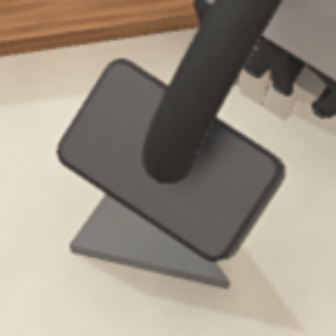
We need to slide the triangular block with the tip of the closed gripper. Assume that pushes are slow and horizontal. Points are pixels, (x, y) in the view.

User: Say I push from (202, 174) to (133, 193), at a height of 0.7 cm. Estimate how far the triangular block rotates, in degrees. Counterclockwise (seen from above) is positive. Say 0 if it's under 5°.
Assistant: 24
